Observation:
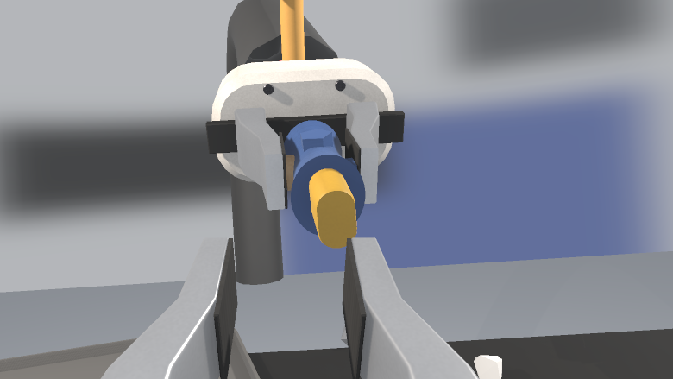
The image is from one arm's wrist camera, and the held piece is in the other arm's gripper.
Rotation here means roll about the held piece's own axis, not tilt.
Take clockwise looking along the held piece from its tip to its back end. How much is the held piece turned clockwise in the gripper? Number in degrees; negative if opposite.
-5
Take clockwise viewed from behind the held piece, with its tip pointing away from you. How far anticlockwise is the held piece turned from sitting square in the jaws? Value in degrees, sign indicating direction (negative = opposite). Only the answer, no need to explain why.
-5
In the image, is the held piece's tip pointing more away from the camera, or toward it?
Toward
